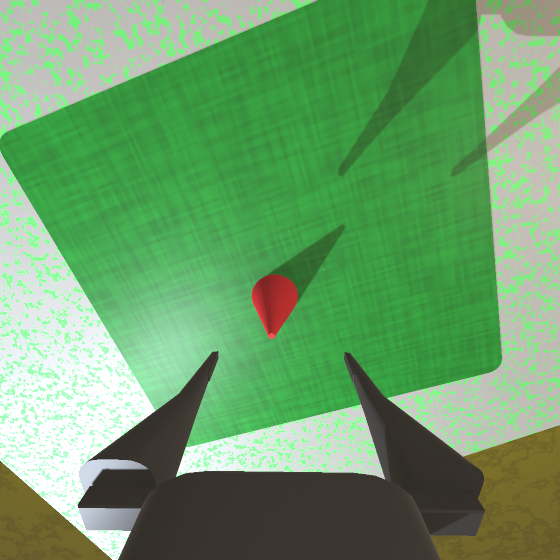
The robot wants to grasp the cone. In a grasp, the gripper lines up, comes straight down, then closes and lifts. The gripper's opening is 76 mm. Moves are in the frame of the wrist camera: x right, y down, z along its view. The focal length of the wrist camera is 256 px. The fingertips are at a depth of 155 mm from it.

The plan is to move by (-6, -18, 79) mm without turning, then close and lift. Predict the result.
It's held firmly, and lifts cleanly.

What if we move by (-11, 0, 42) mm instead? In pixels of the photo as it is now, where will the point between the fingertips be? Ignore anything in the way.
(267, 338)

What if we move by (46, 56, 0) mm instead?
(356, 447)
